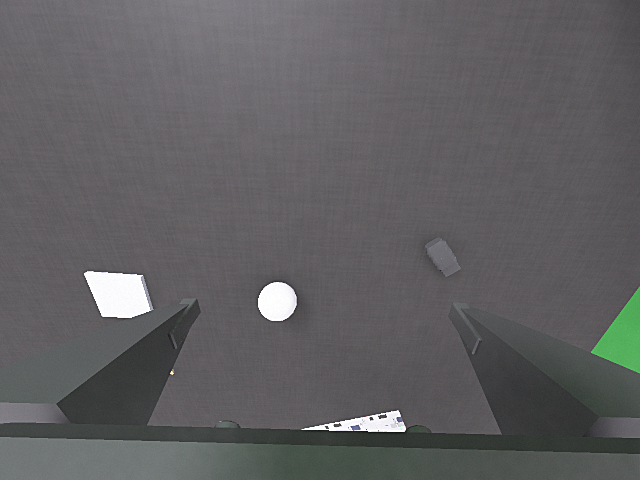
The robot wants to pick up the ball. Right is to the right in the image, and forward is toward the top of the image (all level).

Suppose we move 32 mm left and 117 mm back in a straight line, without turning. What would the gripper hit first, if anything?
Nothing
